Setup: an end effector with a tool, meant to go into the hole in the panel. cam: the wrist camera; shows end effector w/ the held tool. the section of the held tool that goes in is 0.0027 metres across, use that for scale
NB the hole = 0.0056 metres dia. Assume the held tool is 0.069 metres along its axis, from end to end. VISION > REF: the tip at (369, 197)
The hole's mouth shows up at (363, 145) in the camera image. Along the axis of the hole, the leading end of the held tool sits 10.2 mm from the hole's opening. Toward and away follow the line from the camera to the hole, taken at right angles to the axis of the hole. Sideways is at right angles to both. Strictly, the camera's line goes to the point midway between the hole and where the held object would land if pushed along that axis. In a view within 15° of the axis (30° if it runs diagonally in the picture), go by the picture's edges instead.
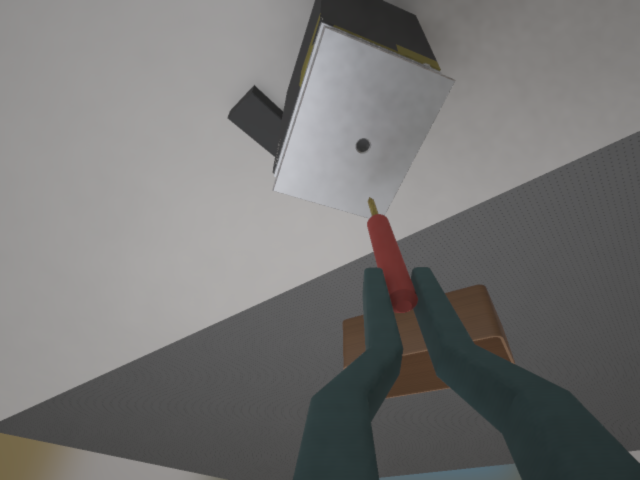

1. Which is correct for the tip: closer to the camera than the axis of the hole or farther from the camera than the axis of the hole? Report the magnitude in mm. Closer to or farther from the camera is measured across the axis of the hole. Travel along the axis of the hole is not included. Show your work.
Tip at (369, 197), hole at (363, 145)
Gap along the axis ≈ 10.2 mm
Pushed straight in, it lands at (365, 186)
Its miss has a component of 38.1 px farther from the camera
Scale that way ≈ 2.16 px/mm
Offset = 38.1 / 2.16 = 17.6 mm
Final answer: Farther, 17.6 mm
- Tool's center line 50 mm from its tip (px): (390, 265)
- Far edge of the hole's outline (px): (365, 151)
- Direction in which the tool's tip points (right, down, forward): [-0.01, -0.50, 0.87]
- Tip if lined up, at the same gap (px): (367, 155)
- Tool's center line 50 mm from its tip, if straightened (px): (398, 275)
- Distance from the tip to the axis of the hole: 18.4 mm
